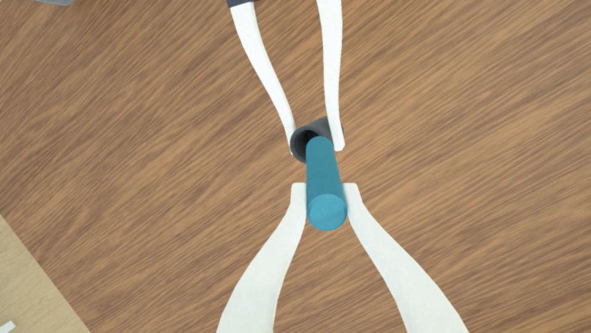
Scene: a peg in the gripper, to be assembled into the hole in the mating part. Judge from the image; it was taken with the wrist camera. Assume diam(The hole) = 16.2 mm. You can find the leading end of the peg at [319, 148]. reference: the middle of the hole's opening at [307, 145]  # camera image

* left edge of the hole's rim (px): [293, 144]
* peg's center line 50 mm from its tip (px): [323, 186]
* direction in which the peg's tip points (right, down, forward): [0.02, -0.34, 0.94]
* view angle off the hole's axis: 20.3 degrees
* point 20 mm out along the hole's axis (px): [295, 152]
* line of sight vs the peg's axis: 17.4 degrees
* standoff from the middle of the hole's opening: 4.3 mm
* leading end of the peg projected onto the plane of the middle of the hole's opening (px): [321, 147]
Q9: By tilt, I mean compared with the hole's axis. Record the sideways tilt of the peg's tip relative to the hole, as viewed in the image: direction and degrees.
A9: Left, 17.2°
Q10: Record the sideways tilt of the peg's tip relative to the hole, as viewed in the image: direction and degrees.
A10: Left, 17.2°
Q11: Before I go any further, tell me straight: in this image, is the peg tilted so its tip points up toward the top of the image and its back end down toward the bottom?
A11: Yes
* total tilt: 18.1 degrees
